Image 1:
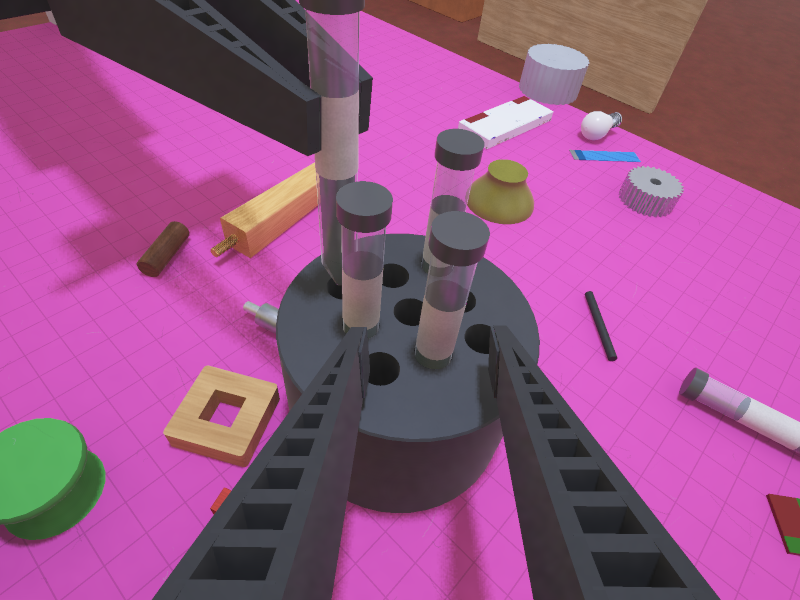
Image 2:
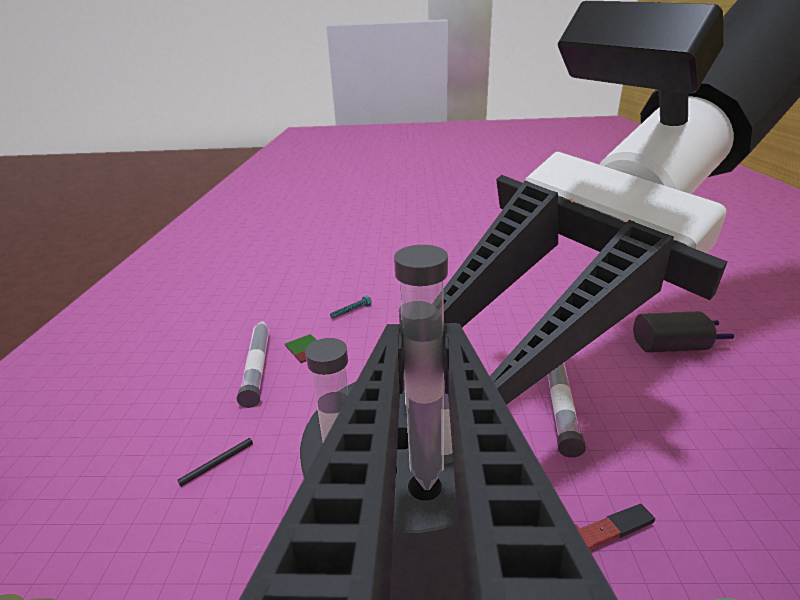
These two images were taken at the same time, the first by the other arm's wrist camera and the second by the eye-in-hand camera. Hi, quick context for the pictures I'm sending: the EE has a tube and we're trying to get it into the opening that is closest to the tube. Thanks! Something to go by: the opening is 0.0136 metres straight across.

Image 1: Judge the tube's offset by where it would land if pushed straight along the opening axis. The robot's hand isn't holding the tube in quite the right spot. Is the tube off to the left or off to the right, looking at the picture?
It's off to the left.

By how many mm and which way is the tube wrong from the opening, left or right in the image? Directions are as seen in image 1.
1.6 mm left
